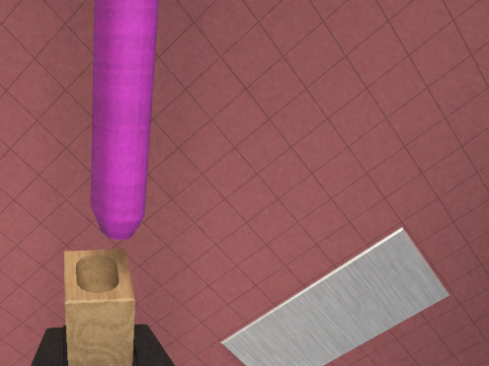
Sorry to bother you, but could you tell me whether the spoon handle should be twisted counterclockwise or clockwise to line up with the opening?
Clockwise

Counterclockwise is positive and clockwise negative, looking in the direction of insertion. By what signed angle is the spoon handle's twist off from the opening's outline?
+16°

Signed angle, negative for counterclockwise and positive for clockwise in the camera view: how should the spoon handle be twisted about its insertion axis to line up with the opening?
16°

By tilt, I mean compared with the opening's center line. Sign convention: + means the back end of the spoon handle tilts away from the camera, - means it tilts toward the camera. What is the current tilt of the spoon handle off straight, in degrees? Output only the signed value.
+10

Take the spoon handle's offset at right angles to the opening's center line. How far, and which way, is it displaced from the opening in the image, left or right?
4 mm right

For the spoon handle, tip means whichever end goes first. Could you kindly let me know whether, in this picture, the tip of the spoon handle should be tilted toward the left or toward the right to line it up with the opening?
The tip should be tilted toward the right.

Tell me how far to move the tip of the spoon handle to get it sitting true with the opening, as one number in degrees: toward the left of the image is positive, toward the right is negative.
-2°

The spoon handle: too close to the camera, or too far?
Too close

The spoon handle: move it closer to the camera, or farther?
Farther

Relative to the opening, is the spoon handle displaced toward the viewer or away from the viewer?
Toward the viewer
